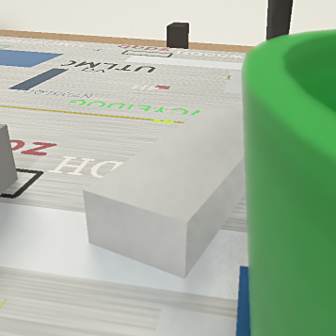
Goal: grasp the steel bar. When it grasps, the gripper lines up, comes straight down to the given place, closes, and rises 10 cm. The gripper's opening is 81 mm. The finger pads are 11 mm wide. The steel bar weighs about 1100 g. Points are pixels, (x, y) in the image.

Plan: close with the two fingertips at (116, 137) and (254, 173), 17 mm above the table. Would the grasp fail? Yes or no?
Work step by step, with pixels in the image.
Way in: clear.
The fingers overlap it by 9 mm from their tips.
Width at the pads: 44 mm
Once gripped, the pads press on it head-on.
Weight: about 1100 g
Center of mass: (202, 167), 0 mm horizontally from the middle of where it's gripped
The pads can hold that.
Answer: No
